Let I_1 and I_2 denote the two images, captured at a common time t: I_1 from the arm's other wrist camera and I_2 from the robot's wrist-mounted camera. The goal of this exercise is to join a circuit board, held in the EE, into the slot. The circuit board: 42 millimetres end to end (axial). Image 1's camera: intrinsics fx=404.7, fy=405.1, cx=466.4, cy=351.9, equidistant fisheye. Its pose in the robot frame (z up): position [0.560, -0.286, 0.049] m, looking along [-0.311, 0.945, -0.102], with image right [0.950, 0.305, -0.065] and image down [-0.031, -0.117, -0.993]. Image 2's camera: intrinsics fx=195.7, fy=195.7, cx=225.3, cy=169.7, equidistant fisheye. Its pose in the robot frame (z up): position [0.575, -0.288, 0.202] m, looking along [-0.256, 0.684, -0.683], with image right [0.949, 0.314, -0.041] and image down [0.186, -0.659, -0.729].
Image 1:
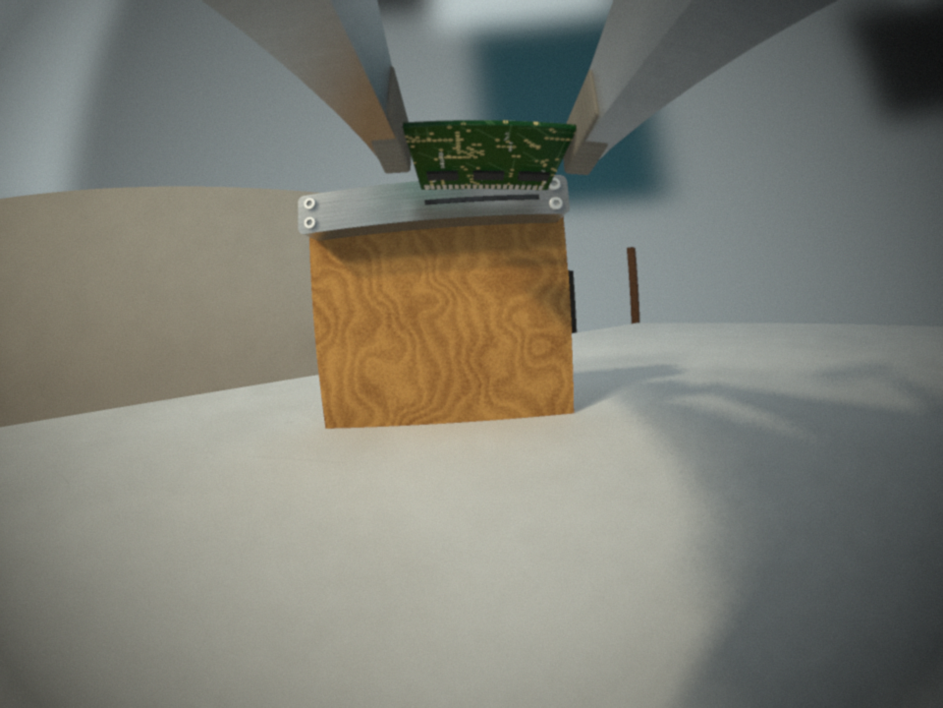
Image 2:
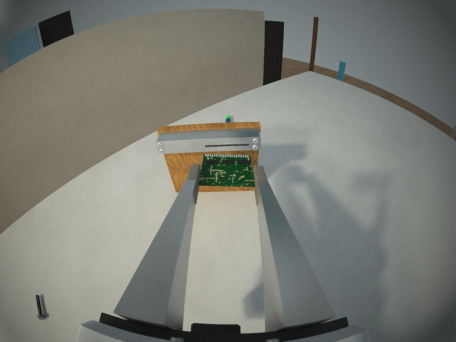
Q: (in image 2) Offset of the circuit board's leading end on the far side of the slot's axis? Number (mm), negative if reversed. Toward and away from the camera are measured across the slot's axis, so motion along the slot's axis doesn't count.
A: 0.1

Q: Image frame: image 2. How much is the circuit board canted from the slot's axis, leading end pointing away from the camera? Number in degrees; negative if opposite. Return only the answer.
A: 6

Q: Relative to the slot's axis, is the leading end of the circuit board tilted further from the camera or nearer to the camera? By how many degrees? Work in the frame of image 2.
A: Further, 6°

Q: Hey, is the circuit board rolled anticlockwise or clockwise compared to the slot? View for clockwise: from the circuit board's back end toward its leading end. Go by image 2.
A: Clockwise

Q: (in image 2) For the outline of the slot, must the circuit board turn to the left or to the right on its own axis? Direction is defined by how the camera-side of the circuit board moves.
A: Left

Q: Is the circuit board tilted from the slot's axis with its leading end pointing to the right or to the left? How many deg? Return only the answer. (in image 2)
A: Right, 1°
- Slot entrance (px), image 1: (482, 198)
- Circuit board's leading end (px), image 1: (484, 187)
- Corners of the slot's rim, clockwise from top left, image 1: (424, 199), (539, 194), (539, 199), (424, 205)
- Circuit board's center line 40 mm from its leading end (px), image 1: (490, 126)
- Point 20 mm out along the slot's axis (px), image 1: (485, 182)
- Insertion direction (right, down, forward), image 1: [-0.01, -0.10, 0.99]
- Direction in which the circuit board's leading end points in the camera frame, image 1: [0.01, -0.01, 1.00]
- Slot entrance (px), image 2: (227, 145)
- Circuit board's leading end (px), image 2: (227, 155)
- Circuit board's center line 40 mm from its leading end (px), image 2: (226, 184)
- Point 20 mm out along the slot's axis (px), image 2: (227, 158)
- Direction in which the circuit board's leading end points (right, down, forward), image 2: [0.01, -0.61, 0.79]
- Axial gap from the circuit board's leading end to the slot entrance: 15.0 mm
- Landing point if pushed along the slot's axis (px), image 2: (227, 145)
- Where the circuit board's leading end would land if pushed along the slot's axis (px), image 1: (482, 198)

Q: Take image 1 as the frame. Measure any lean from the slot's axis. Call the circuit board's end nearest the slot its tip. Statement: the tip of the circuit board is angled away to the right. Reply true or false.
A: true

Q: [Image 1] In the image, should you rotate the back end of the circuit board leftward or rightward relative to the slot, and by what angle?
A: Rightward, 2°

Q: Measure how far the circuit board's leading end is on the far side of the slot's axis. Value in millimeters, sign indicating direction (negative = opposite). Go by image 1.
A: -0.1
